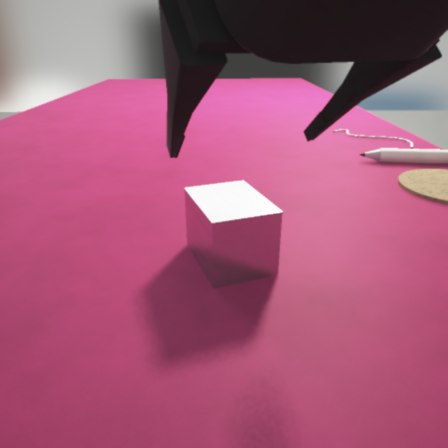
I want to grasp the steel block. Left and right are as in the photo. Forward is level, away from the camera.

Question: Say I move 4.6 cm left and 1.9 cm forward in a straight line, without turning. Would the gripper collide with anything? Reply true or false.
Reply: false
